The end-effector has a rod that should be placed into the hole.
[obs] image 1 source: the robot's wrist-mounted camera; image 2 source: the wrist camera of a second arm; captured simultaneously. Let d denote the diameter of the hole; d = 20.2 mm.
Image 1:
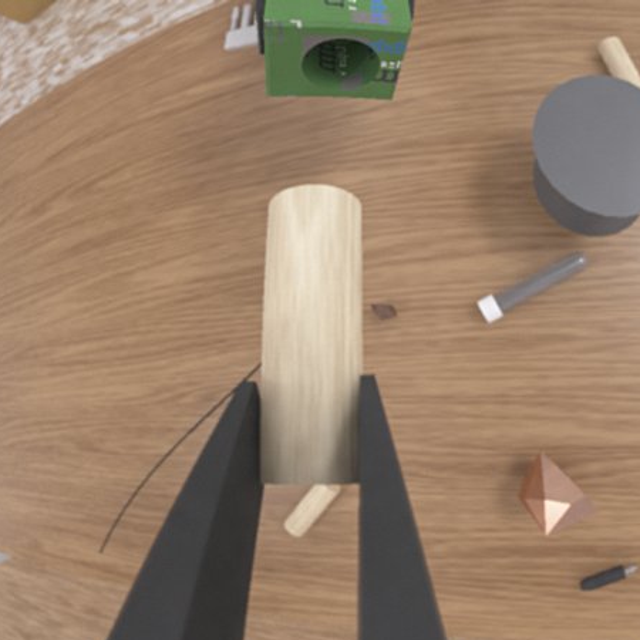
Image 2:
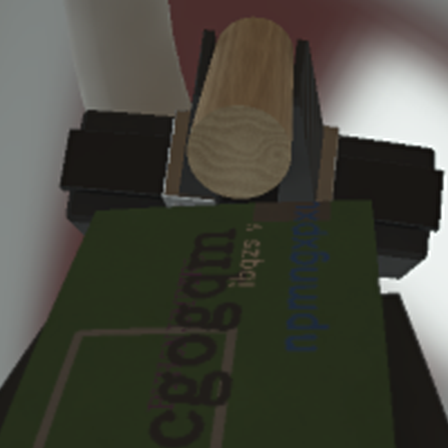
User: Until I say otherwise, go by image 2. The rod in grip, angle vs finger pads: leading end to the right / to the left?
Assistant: right
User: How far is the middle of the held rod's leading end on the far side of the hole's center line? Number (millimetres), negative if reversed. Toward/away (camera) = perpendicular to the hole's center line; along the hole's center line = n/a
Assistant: 2.7
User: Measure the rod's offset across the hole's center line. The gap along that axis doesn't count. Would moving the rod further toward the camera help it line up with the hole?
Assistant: Yes
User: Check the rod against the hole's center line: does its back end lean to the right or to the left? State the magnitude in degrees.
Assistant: left, 1°
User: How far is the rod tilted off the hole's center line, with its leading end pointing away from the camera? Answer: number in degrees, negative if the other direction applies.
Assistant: 1
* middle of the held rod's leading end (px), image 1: [315, 208]
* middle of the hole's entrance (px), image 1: [340, 65]
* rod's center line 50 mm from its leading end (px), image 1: [311, 446]
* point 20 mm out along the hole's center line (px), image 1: [342, 120]
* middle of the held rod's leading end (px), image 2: [239, 153]
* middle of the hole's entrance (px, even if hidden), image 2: [254, 289]
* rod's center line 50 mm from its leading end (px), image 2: [252, 63]
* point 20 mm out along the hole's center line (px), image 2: [263, 216]
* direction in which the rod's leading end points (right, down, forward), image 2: [0.00, 0.66, -0.75]
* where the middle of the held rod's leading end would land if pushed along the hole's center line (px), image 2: [209, 297]
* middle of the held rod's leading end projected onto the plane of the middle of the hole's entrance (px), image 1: [316, 61]
